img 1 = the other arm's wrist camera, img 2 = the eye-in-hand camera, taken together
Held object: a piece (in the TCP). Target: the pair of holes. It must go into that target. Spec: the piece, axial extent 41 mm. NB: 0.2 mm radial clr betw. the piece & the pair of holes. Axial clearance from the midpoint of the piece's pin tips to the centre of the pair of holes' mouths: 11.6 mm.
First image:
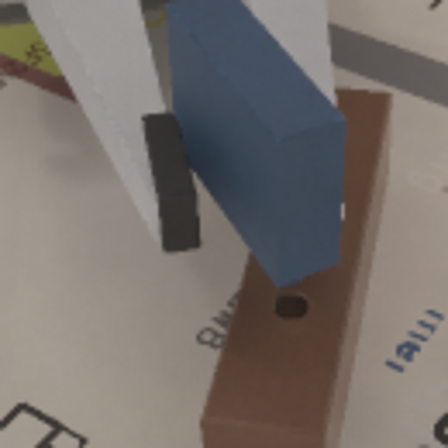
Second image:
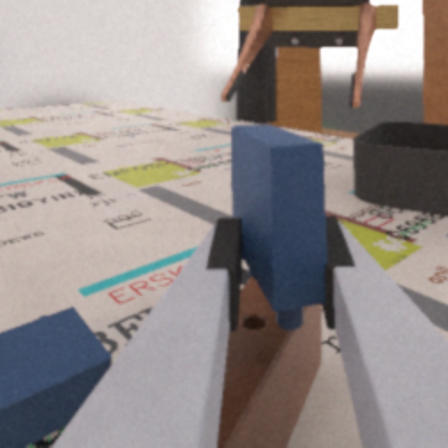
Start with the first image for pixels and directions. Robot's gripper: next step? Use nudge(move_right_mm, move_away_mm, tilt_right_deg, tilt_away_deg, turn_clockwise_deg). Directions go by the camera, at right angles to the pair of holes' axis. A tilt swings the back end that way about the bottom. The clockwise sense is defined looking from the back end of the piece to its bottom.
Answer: nudge(9.3, 4.0, -2, 2, 39)
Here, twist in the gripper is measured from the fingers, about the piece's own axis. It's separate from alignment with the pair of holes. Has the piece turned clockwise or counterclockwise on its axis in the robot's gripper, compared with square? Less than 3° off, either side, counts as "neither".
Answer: Counterclockwise
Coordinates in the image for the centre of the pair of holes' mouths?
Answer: [303, 257]
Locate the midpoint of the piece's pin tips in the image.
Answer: [254, 231]
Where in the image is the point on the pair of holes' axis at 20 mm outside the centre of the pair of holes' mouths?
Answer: [301, 182]
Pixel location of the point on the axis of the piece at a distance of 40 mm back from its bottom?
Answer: [251, 61]
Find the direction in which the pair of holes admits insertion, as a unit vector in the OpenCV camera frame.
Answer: [-0.01, 0.72, 0.69]
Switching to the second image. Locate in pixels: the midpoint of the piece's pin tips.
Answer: [272, 297]
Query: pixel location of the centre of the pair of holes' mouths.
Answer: [233, 350]
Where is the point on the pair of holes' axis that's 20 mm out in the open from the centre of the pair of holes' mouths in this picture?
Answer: [234, 266]
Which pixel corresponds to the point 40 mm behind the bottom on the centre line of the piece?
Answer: [270, 136]
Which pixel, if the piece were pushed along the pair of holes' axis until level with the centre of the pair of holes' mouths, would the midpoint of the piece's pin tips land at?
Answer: [272, 344]
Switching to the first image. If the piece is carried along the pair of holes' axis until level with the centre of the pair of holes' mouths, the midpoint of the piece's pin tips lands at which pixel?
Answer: [256, 273]
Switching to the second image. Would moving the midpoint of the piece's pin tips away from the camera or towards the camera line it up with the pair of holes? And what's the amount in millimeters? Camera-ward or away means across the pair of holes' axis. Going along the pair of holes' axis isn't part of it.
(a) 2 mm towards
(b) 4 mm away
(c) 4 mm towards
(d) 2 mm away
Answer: a
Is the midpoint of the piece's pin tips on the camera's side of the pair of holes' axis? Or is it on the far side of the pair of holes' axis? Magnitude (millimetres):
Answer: Far side, 2 mm
